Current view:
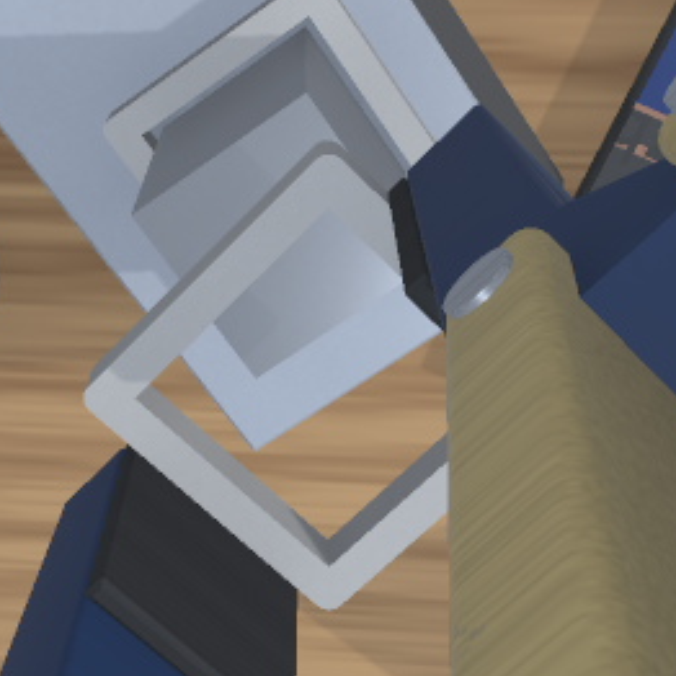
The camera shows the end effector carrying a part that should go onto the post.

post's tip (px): (280, 241)
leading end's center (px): (327, 373)
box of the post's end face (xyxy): [130, 92, 427, 378]
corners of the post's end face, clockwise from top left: (130, 215), (306, 92), (427, 266), (255, 378)
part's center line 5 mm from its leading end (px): (328, 396)
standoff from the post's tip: 16 mm
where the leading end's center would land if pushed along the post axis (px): (324, 310)

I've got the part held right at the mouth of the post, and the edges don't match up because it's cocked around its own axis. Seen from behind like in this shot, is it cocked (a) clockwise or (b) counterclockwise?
b

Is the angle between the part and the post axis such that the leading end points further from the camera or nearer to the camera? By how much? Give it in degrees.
0°

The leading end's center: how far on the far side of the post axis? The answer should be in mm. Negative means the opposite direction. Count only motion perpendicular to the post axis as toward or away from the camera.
7

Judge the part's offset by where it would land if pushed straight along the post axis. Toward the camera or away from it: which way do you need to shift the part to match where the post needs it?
Toward
